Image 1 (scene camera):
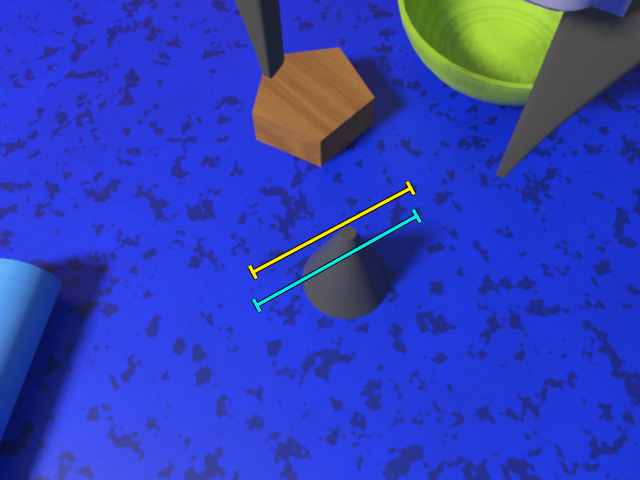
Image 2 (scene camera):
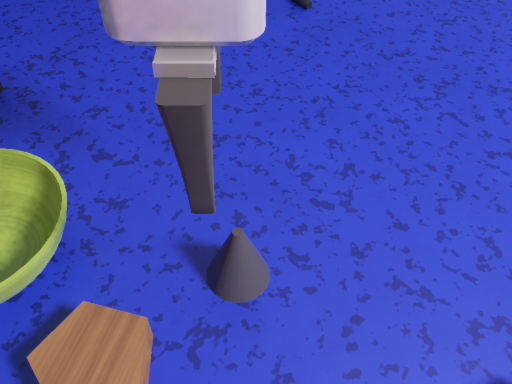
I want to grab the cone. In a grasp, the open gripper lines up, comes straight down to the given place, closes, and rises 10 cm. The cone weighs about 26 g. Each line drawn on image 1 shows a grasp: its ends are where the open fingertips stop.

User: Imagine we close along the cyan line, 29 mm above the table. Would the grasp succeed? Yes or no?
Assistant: Yes
